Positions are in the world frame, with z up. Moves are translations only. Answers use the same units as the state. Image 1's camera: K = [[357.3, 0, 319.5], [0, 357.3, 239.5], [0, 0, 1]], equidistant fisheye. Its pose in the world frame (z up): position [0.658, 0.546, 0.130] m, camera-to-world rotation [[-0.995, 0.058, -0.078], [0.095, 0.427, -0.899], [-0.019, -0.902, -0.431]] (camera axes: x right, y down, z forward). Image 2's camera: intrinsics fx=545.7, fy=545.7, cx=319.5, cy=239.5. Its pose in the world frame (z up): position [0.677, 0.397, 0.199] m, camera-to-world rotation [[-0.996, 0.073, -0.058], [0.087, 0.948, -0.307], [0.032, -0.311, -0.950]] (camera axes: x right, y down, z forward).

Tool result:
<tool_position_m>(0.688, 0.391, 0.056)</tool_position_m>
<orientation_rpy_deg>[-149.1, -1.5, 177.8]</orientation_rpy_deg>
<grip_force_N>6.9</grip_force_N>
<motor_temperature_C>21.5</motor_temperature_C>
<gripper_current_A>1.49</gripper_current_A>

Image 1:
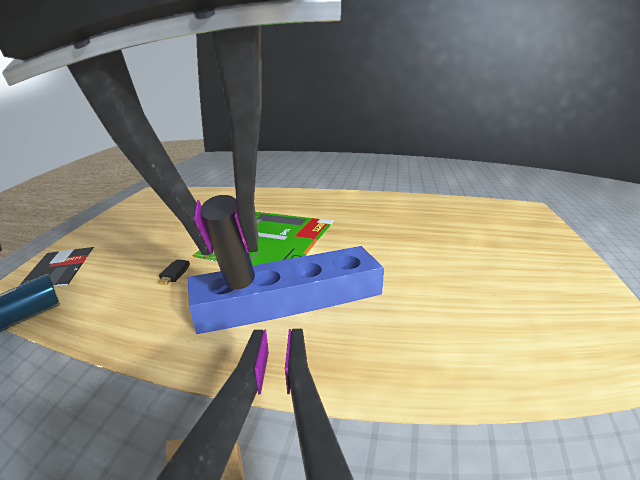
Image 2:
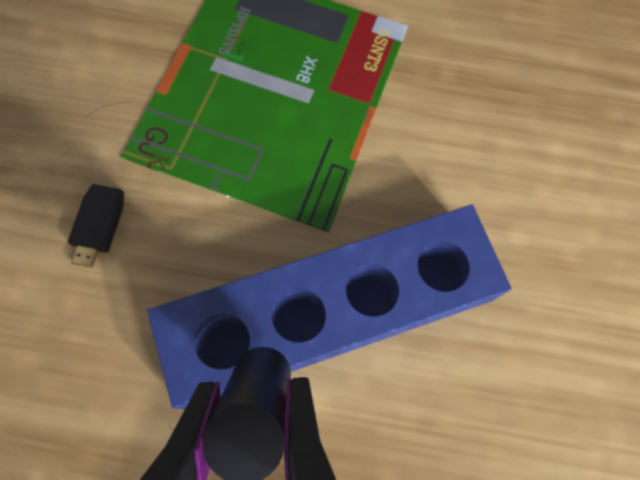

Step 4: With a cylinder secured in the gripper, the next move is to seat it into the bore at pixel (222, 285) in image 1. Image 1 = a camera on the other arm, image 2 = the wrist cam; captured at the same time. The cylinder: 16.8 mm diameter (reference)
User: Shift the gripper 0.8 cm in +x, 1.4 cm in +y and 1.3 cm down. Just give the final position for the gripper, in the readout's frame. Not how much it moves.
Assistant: (0.696, 0.405, 0.043)
